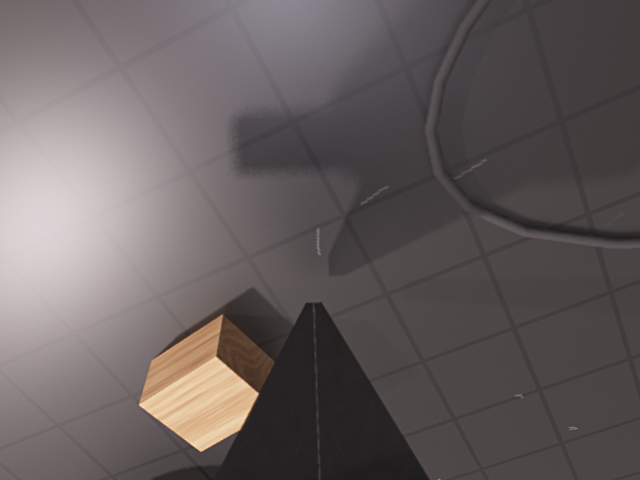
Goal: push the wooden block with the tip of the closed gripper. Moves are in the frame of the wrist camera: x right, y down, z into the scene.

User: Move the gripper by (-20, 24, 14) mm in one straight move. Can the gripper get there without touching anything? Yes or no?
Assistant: No

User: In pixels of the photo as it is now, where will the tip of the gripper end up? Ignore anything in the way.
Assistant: (251, 380)
